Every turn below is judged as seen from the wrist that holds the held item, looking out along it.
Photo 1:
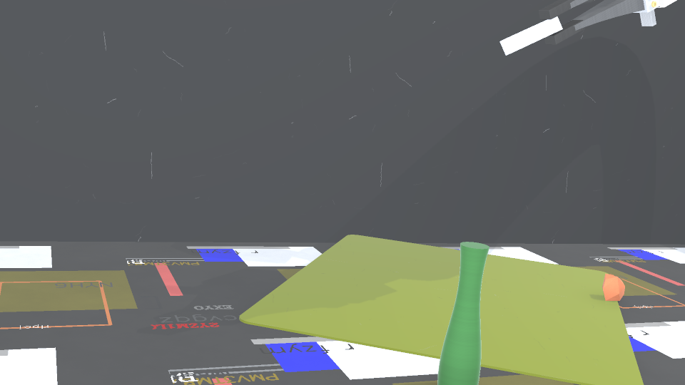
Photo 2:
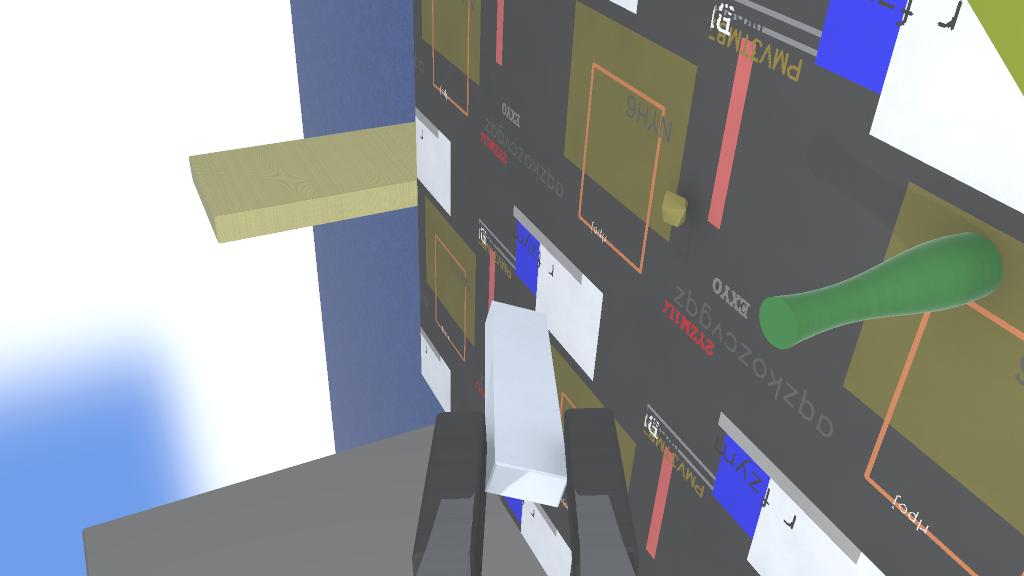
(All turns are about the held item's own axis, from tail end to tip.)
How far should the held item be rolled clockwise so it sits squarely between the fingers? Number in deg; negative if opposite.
-18.2
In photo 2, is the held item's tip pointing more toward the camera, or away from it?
Away
